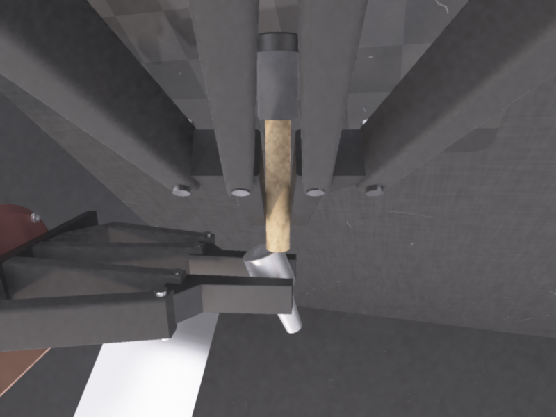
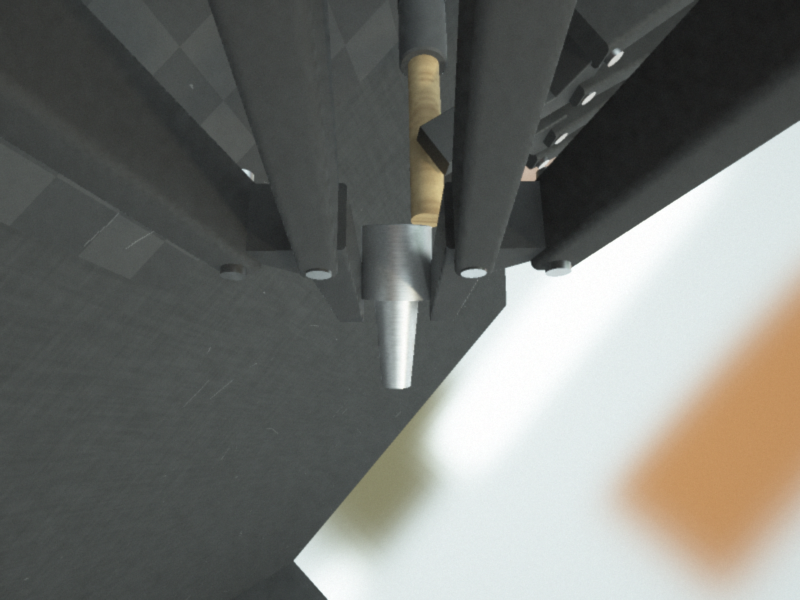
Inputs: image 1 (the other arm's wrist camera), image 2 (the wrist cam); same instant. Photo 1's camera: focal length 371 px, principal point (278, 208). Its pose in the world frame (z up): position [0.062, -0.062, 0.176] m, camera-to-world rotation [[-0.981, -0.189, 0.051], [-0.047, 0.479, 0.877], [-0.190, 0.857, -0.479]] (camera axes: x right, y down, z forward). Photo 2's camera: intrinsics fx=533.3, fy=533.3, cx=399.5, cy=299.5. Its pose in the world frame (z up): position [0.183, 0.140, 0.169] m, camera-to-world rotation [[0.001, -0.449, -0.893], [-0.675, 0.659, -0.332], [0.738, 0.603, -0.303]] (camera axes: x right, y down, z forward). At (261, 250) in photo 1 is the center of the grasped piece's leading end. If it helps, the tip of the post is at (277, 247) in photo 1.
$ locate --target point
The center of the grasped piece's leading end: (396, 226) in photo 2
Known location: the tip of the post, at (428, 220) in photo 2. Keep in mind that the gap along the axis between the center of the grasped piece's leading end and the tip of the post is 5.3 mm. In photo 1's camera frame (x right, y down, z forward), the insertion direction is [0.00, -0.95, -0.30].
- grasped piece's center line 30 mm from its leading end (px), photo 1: (286, 309)
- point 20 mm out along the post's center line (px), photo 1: (277, 292)
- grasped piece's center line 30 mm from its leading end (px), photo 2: (396, 346)
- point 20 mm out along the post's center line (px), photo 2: (430, 292)
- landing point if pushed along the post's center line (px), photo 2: (396, 207)
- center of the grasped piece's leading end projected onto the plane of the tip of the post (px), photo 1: (261, 238)
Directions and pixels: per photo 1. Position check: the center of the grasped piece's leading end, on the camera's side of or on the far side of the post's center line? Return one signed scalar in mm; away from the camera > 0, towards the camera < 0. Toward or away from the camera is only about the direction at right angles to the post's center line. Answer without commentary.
9
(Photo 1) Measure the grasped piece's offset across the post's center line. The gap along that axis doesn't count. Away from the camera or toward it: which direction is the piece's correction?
Toward the camera.
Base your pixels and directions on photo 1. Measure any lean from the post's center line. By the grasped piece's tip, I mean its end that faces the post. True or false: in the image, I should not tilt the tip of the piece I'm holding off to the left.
True
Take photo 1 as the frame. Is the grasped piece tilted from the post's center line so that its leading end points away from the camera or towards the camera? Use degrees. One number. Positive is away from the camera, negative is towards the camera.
2
